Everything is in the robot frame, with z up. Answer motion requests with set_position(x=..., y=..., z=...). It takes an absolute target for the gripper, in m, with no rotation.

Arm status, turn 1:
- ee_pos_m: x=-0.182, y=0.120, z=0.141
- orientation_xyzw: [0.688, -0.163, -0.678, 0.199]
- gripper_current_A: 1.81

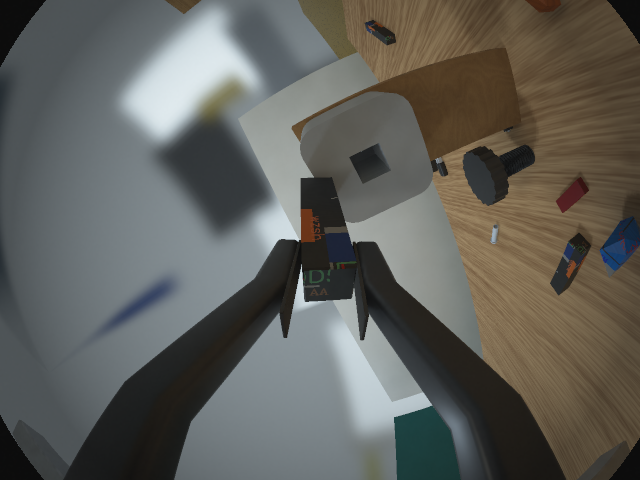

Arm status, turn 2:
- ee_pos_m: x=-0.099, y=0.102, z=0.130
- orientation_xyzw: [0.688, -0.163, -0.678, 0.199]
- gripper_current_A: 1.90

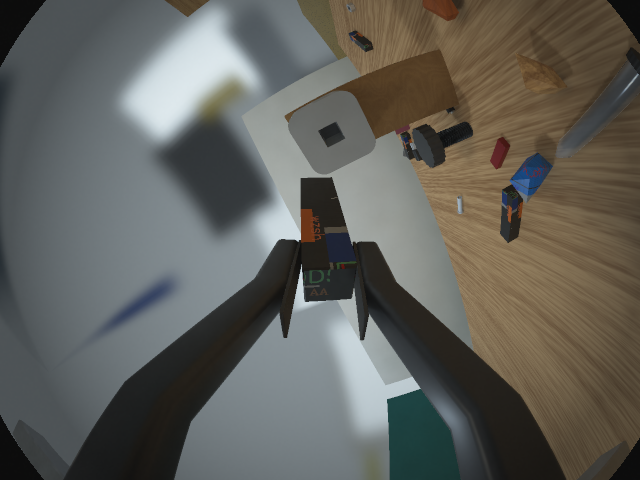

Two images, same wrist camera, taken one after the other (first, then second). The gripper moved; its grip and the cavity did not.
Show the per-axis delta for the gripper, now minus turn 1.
x=0.083, y=-0.018, z=-0.011
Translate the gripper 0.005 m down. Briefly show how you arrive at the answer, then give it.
Now at x=-0.099, y=0.102, z=0.130
Move by x=0.000, y=0.000, z=-0.005
x: -0.099 + 0.000 = -0.099
y: 0.102 + 0.000 = 0.102
z: 0.130 - 0.005 = 0.125
Final answer: set_position(x=-0.099, y=0.102, z=0.125)
